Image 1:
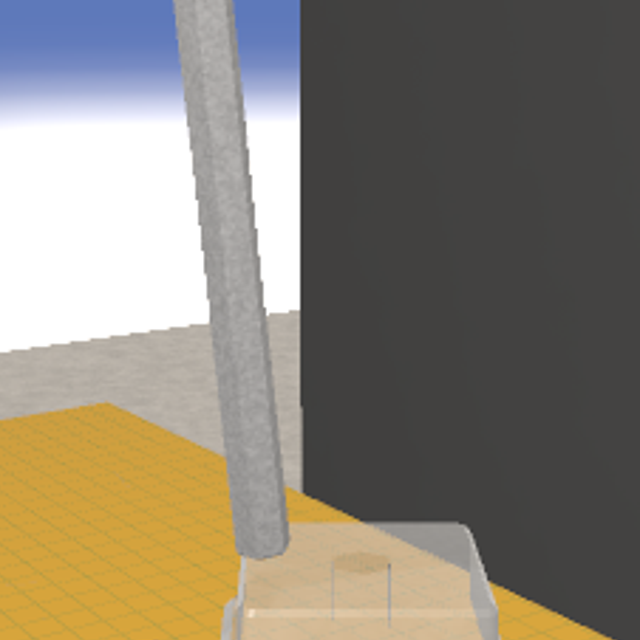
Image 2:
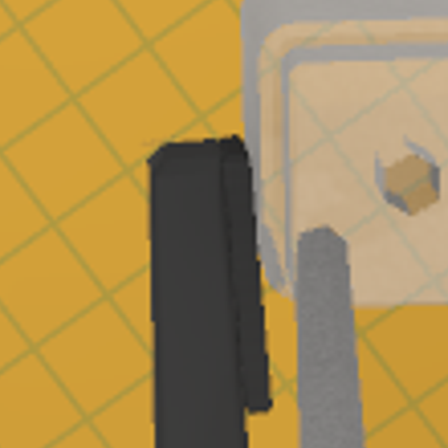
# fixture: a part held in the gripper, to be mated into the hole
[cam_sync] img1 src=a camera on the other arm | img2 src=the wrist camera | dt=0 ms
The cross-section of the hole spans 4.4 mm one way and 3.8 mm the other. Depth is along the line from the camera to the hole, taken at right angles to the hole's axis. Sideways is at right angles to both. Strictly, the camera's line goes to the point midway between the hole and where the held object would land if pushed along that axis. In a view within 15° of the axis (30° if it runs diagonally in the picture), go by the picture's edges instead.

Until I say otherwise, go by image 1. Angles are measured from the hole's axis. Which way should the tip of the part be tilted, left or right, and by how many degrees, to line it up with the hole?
Left, 5 degrees
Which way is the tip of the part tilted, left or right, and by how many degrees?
Right, 5 degrees
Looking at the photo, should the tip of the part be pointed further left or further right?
It should be pointed further left.
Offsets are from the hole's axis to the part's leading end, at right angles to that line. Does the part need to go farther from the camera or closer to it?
Farther from the camera, by 3.6 mm.
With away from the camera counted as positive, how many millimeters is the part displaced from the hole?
-3.6 mm
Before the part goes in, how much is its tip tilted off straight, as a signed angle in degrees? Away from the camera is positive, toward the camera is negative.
+4°
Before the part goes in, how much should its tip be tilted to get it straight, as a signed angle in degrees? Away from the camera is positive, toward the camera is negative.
-4°
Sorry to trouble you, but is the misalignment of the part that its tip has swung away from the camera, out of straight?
Yes
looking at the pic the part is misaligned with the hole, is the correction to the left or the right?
to the right
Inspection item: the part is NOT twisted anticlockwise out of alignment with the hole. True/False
True
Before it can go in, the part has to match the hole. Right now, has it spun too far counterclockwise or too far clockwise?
clockwise
